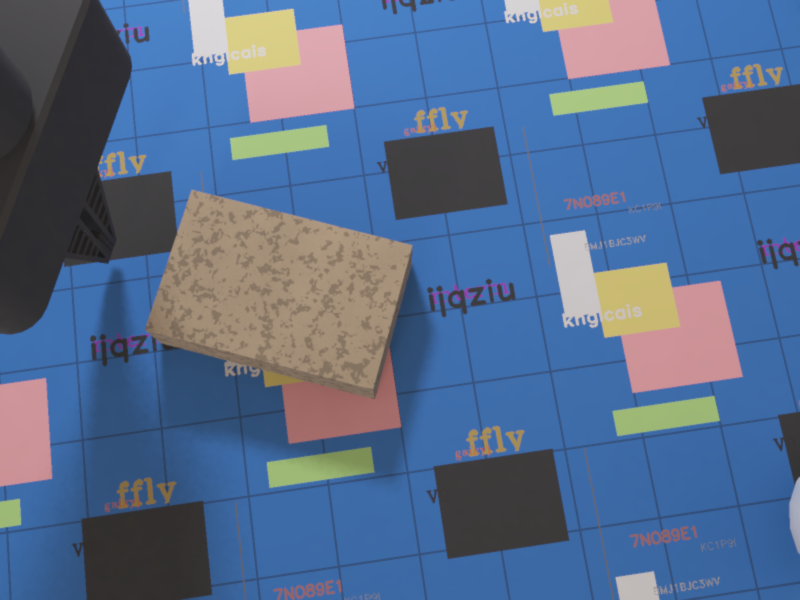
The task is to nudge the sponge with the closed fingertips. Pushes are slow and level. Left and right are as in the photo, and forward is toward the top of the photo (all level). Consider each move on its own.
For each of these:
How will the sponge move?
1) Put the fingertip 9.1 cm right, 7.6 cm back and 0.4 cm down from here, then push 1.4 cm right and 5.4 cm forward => It slides, and turns counterclockwise by about 35° (seen from above).
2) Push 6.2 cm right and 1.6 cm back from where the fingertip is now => It slides along with almost no turn.
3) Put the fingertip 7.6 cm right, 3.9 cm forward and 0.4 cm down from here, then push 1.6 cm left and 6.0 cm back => It slides, and turns counterclockwise by about 35° (seen from above).
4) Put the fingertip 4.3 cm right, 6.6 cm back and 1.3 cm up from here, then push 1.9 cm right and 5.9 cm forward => It slides, and turns clockwise by about 35° (seen from above).
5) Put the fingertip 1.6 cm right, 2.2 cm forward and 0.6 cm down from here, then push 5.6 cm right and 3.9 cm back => It slides along with almost no turn.
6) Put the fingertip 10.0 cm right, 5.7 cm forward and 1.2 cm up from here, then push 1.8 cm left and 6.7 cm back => It slides along with almost no turn.
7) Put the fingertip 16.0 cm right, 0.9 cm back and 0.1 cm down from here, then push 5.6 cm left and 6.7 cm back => It slides, and turns clockwise by about 20° (seen from above).
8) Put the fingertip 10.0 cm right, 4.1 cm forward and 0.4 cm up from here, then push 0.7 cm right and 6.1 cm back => It slides, and turns clockwise by about 30° (seen from above).
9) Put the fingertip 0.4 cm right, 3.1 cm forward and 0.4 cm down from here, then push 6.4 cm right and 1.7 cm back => It slides, and turns clockwise by about 15° (seen from above).
